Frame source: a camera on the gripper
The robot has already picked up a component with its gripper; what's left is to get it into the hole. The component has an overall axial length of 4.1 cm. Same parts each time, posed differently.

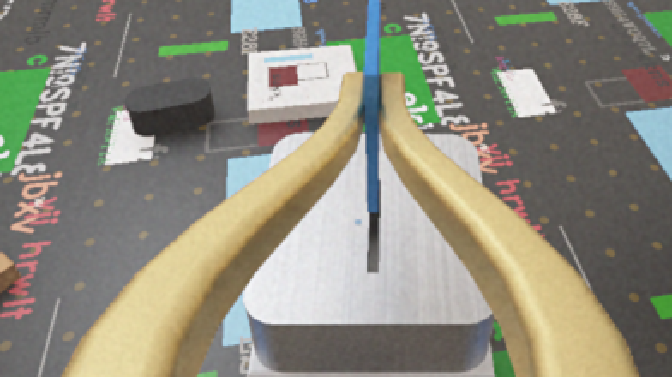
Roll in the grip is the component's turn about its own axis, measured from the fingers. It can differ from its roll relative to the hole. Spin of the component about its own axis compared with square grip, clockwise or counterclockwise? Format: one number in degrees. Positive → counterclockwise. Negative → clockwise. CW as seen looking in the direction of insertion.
0

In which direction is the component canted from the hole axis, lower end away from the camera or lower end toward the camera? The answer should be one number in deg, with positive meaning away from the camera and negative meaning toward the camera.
0

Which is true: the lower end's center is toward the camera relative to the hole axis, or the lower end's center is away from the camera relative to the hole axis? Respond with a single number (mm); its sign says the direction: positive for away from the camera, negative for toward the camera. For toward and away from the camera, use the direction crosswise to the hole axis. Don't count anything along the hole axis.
0.0

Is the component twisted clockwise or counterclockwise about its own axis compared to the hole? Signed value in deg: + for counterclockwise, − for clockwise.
0

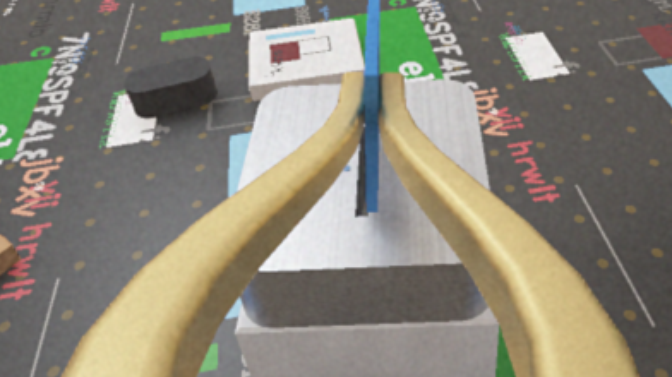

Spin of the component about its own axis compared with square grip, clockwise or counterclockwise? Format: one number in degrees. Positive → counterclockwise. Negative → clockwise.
0

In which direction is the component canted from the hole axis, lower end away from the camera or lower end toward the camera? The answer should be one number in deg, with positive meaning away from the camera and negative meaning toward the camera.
1

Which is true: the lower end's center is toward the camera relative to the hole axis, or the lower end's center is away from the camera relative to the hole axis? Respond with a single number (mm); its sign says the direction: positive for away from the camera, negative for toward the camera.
-1.9

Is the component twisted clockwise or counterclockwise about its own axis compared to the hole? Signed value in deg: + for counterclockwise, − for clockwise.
0

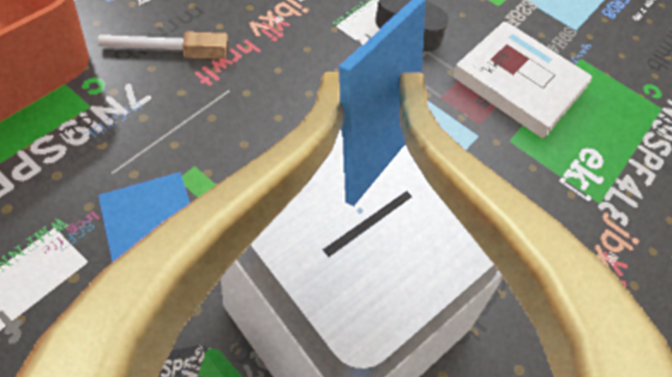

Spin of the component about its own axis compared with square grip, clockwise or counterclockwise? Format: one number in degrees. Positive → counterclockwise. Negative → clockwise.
-31

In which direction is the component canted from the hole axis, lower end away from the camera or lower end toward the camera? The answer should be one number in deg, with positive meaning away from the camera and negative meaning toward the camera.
-9

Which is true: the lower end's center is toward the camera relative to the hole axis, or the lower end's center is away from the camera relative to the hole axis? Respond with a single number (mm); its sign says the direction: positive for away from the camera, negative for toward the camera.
-0.1

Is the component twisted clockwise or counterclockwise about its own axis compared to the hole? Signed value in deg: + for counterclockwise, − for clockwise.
17
